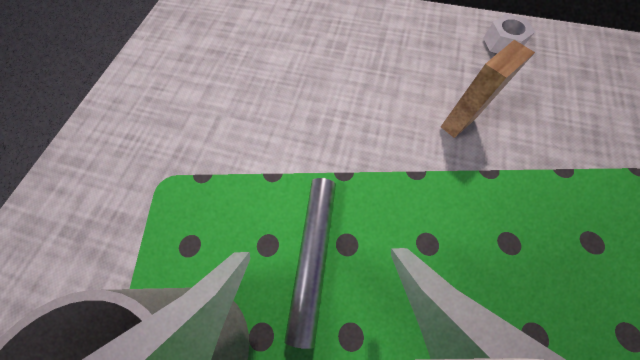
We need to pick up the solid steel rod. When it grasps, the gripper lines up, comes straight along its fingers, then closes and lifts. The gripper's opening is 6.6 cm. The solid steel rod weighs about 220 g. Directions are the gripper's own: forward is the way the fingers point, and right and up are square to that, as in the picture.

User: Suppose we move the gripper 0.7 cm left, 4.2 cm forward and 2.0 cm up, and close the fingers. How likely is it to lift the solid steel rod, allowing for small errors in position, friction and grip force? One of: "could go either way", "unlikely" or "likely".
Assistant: unlikely

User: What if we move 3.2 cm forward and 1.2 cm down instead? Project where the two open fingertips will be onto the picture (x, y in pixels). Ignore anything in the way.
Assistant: (266, 246) and (376, 243)

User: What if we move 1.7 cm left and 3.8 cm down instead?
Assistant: (224, 324) and (355, 321)
